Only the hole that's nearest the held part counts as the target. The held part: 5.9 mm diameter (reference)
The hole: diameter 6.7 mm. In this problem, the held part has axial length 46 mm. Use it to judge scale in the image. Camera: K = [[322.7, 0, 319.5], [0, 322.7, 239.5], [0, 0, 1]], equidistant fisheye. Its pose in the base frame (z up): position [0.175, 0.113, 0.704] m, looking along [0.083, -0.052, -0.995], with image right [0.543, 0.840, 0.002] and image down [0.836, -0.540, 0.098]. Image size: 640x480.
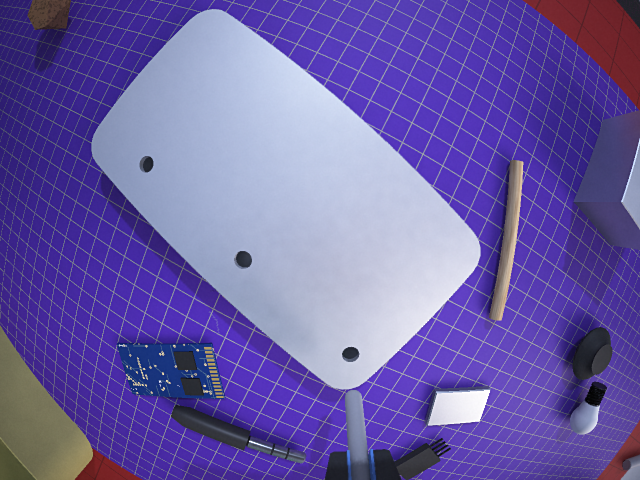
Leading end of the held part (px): [352, 391]
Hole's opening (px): [350, 354]
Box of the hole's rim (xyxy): [342, 346, 359, 362]
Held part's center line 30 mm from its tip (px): [359, 468]
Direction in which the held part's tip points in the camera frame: [0.00, -0.44, 0.90]
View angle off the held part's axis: 54 degrees
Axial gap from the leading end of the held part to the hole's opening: 15.2 mm
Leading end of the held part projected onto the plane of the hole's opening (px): [349, 371]
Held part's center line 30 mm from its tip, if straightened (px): [362, 447]
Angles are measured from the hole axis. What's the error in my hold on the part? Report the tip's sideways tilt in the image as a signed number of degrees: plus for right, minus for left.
4°
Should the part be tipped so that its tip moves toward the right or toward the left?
Its tip should move toward the left.
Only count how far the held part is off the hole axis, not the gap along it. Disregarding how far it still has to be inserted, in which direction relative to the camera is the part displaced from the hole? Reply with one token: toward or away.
away
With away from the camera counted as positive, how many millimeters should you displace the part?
-7.2 mm
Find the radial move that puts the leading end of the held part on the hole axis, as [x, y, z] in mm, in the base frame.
[-6.1, 4.4, 0.0]
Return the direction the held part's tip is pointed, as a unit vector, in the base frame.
[-0.30, 0.19, -0.93]
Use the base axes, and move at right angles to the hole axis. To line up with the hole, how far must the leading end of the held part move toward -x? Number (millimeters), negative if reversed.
6.1
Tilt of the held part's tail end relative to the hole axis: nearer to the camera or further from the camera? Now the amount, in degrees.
Further, 20 degrees
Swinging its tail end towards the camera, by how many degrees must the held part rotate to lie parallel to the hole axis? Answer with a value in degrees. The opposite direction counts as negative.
20
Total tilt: 21 degrees
